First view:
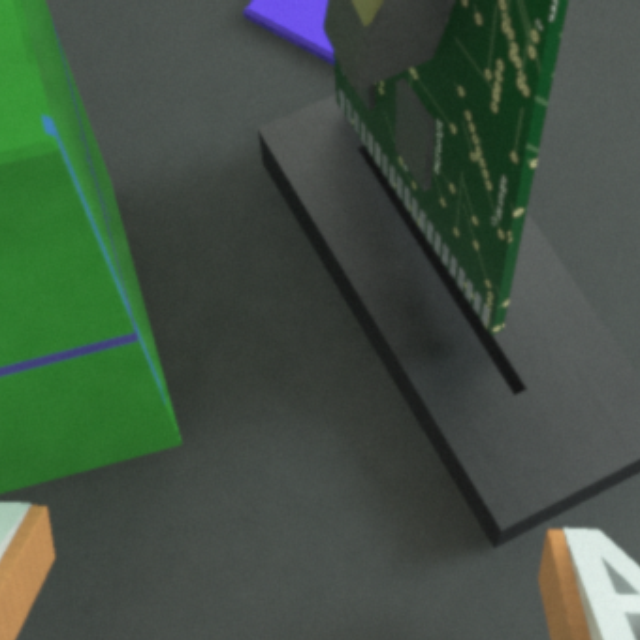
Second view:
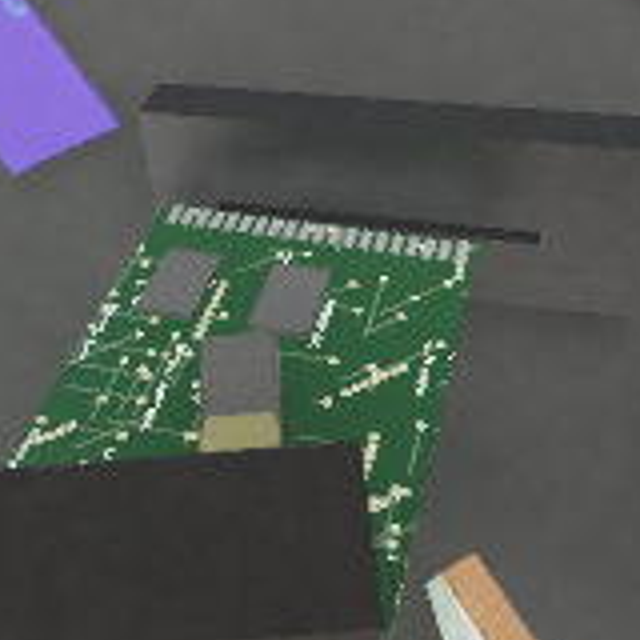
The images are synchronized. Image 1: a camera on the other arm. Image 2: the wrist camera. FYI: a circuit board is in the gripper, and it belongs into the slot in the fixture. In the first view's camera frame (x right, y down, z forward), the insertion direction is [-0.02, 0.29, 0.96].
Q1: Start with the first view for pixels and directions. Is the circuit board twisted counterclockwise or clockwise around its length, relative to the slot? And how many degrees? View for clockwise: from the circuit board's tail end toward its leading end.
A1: 0°
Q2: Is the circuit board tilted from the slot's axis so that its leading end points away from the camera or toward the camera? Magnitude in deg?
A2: 2° toward
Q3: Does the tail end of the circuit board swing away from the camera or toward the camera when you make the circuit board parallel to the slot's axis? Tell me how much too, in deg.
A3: 2° toward
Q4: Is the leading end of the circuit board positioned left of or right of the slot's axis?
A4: left
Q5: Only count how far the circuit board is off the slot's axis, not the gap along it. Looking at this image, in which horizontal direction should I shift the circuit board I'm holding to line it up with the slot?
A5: To the right.
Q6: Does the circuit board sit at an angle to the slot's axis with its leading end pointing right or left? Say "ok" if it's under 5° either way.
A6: ok
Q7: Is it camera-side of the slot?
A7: No.
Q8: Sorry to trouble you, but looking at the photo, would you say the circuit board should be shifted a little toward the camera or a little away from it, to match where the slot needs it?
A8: toward
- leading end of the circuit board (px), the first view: [415, 212]
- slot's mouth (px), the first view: [438, 264]
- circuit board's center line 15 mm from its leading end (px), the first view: [419, 128]
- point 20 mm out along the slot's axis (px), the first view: [451, 163]
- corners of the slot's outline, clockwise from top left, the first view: [356, 148], [369, 142], [527, 389], [514, 395]
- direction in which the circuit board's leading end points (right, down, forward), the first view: [0.01, 0.33, 0.94]
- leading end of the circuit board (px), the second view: [317, 227]
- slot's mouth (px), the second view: [373, 222]
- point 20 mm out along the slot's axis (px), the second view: [343, 328]
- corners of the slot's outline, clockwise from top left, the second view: [217, 201], [540, 232], [539, 244], [219, 213]
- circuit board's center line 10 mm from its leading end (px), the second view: [295, 277]
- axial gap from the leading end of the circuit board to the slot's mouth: 2.4 mm
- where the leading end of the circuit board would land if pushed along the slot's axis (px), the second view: [320, 215]
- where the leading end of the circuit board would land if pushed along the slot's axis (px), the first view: [414, 223]
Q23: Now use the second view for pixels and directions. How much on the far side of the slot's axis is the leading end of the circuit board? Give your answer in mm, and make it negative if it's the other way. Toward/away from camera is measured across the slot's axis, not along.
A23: 1.7
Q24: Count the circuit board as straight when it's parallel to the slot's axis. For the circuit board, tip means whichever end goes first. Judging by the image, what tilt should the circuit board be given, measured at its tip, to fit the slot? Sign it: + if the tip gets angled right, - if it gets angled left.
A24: -3°
